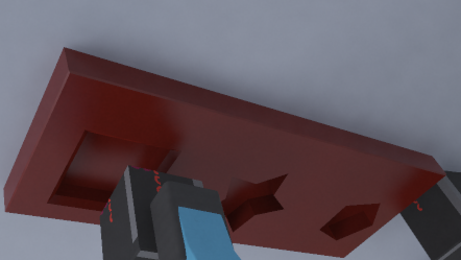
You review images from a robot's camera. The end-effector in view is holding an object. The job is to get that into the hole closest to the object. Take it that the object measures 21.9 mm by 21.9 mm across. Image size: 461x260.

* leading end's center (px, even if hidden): (149, 197)
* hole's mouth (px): (112, 177)
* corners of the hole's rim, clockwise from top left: (89, 136), (172, 155), (132, 211), (55, 199)
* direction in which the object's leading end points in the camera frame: [-0.09, -0.77, 0.64]
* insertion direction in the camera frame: [-0.19, -0.76, 0.61]
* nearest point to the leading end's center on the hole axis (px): (117, 195)
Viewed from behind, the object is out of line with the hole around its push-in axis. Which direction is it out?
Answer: Counterclockwise
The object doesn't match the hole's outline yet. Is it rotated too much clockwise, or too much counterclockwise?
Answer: It's rotated too much counterclockwise.
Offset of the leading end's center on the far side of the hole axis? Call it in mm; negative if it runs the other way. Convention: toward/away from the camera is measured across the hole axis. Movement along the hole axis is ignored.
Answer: 4.5
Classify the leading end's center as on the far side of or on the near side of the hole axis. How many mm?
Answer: 4.5 mm to the far side
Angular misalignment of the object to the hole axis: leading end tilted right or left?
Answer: right
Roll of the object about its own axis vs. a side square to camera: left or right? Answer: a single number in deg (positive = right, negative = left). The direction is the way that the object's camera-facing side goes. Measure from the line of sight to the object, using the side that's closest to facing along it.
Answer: 30
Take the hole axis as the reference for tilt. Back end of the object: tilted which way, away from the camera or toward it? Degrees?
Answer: Toward the camera, 2°
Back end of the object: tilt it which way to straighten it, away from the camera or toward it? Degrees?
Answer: Away from the camera, 2°
